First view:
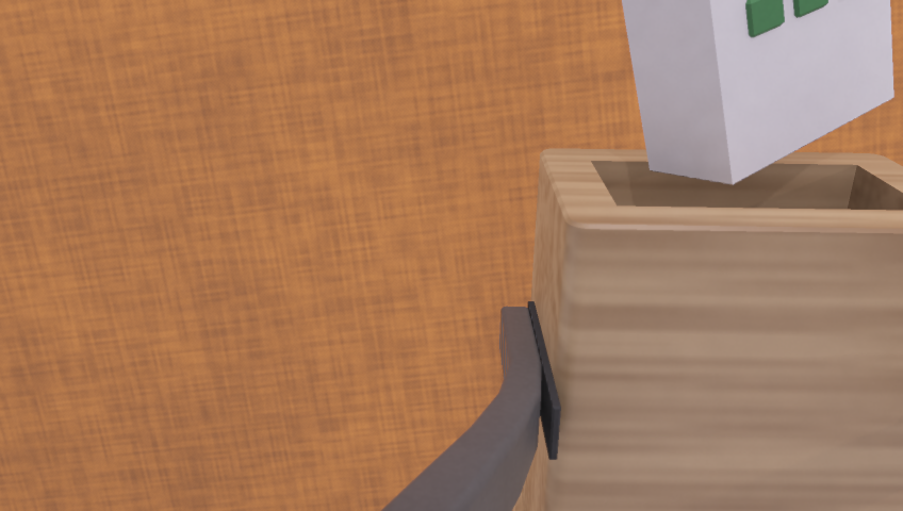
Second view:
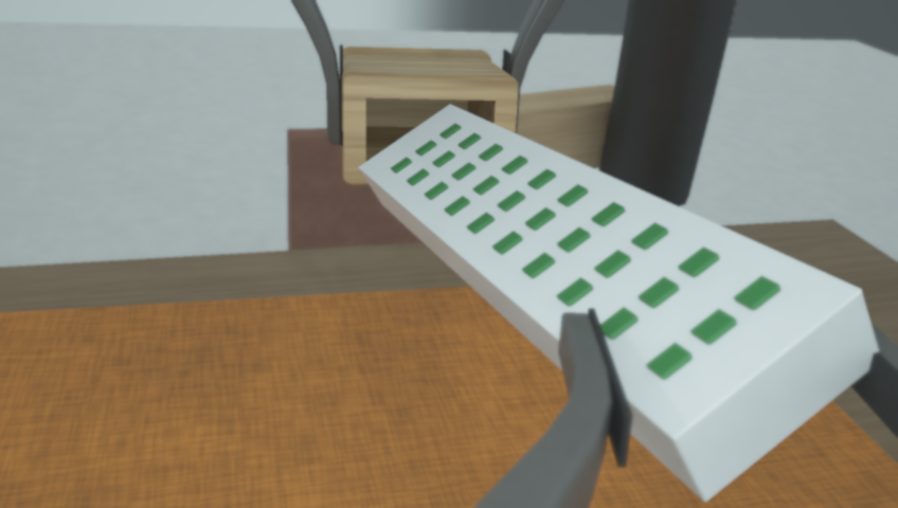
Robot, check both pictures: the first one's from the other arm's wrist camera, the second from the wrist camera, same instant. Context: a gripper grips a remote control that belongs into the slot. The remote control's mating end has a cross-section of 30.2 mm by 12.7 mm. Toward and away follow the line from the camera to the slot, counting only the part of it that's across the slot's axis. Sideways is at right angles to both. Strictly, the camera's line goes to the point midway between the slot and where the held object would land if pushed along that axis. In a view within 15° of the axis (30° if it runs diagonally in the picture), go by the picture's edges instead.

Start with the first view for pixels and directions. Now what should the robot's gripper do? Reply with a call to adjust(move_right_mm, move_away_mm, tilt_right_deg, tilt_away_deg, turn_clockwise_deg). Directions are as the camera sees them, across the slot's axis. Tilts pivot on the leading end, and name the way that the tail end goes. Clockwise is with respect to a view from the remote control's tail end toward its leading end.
adjust(-2.0, -6.5, 14, 6, 32)

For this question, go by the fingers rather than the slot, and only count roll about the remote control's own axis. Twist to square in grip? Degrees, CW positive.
+32.0°
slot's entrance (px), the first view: (747, 183)
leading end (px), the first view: (773, 134)
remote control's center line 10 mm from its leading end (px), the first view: (765, 56)
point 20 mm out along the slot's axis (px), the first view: (776, 12)
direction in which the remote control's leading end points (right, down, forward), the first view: [0.25, 0.89, 0.38]
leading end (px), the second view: (415, 154)
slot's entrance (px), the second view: (430, 131)
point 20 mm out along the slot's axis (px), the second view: (437, 148)
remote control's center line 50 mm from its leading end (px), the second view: (493, 206)
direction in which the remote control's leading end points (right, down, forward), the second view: [-0.37, -0.33, 0.87]
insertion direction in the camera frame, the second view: [-0.12, -0.35, 0.93]
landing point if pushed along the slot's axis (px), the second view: (414, 150)
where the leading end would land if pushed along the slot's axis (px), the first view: (766, 171)

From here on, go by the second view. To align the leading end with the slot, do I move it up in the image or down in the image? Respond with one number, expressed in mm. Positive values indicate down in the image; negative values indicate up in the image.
-5

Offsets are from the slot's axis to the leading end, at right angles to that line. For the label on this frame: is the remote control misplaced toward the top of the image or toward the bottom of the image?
Bottom

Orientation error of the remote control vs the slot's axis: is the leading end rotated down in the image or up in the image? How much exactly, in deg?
up, 0.5 deg

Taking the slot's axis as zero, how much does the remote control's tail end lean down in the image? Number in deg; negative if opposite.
0.5

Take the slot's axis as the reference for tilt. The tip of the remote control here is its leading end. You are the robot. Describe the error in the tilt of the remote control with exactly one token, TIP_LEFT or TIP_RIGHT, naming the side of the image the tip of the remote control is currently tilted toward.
TIP_LEFT

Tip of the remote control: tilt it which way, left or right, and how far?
15.3° to the right
